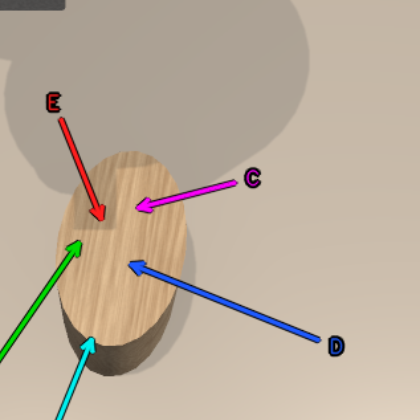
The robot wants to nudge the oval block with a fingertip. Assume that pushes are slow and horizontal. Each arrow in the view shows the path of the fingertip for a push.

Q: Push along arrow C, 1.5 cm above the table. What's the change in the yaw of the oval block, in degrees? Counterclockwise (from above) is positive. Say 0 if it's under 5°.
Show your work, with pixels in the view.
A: The push goes from (234, 182) to (139, 207).
In the view, it goes mostly left.
The center of mass is at (120, 266). Projected to the push's height, it's at (120, 272).
The push's line passes above the center of mass.
Pushing left, above the center of mass, turns it counterclockwise.
Answer: 26
